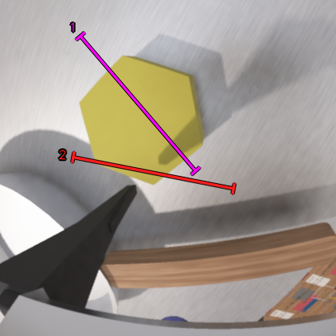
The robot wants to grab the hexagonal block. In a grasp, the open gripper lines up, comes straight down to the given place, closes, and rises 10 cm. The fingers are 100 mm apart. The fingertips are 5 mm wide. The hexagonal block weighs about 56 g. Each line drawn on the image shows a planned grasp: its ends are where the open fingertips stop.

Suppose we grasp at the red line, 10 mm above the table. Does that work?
No
